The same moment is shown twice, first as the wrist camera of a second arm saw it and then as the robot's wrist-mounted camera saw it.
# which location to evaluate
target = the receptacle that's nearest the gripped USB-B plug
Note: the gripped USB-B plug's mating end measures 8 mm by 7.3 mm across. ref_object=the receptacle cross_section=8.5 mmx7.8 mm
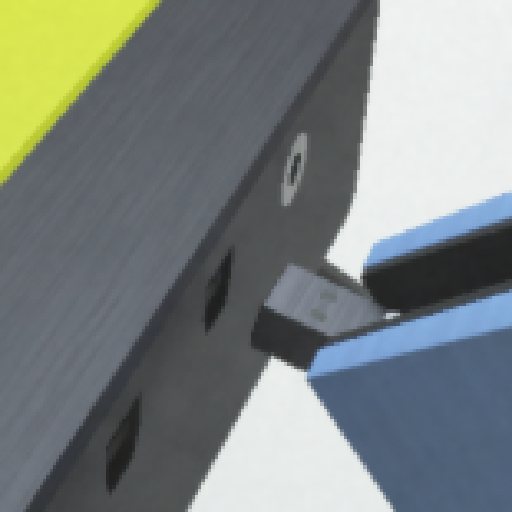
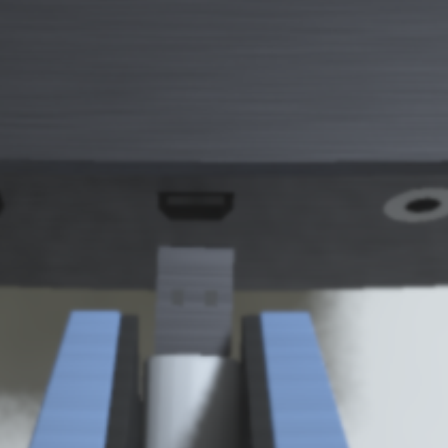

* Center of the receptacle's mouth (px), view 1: (218, 293)
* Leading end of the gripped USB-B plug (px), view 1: (266, 307)
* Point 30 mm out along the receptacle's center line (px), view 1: (491, 373)
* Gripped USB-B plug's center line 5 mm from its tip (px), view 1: (308, 327)
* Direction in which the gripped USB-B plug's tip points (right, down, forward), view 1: [-0.88, -0.40, 0.27]
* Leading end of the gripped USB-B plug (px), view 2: (195, 252)
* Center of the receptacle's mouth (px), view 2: (195, 206)
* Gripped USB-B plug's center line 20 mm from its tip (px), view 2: (190, 432)
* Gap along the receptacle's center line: 5.5 mm
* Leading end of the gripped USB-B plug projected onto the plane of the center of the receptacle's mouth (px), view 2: (196, 206)
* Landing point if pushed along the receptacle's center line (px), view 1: (218, 292)
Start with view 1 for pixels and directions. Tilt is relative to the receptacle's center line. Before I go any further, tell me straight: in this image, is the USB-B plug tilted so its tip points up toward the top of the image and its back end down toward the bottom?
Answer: Yes
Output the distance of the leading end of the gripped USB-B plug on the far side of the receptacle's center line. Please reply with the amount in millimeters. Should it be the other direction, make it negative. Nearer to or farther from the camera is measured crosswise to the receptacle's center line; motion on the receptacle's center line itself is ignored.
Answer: 0.0
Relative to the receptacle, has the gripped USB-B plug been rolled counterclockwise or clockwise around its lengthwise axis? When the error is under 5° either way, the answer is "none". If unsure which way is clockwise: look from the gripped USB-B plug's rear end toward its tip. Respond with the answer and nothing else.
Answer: none
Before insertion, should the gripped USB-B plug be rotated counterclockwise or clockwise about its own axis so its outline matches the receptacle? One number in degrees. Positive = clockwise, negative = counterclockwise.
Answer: 0
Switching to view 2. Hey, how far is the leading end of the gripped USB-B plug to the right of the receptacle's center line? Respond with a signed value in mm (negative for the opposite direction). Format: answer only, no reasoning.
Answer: 0.0
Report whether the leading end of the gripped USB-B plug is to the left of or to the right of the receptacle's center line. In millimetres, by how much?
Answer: 0.0 mm
